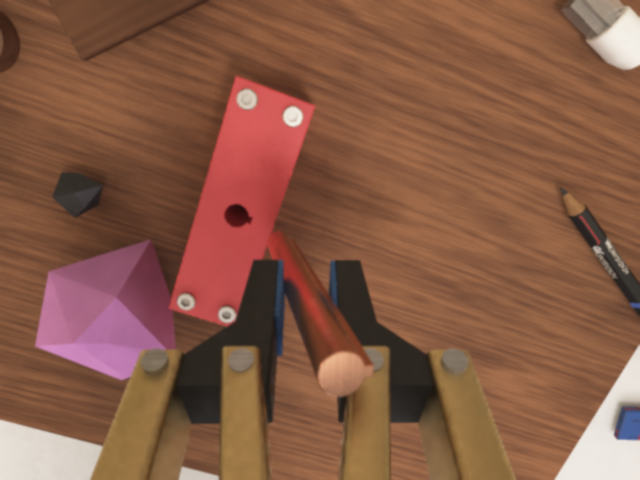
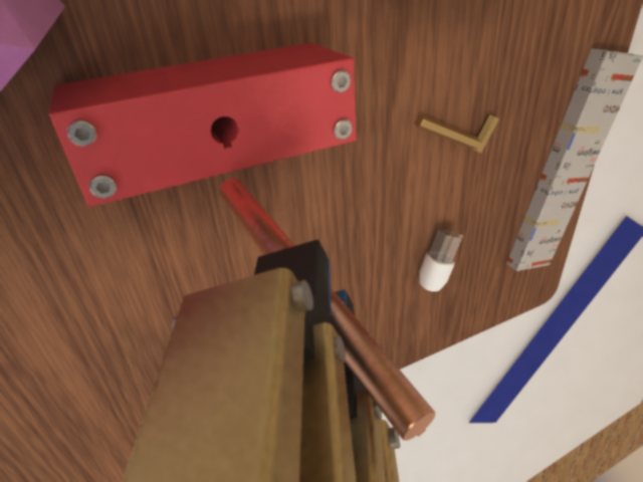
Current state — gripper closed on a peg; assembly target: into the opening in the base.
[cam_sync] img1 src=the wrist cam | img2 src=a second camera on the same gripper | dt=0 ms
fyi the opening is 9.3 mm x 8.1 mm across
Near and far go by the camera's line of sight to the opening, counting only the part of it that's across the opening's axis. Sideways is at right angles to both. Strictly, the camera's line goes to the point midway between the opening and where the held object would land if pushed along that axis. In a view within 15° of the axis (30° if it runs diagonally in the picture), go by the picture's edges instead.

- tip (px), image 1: [278, 242]
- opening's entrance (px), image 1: [236, 215]
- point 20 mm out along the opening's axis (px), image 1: [225, 232]
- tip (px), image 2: [231, 189]
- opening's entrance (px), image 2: [225, 130]
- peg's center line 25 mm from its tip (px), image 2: [269, 237]
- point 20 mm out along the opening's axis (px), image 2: [245, 154]
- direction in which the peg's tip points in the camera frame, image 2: [-0.53, -0.57, 0.63]
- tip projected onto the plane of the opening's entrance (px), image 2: [226, 183]
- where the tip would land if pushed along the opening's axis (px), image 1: [279, 238]
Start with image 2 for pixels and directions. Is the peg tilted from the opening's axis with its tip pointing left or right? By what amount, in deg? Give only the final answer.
7.1° left
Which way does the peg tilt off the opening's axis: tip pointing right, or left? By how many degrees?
7.1° left
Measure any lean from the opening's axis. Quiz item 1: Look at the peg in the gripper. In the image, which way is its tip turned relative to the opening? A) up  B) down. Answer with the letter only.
A
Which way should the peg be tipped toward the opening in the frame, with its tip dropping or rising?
dropping
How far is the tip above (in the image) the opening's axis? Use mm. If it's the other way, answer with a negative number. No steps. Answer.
-16.1
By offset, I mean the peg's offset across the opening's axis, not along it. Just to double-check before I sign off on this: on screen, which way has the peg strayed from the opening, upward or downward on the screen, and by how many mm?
Downward, 16.1 mm
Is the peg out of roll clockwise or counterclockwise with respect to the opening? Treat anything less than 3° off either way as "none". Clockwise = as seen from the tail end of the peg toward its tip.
counterclockwise
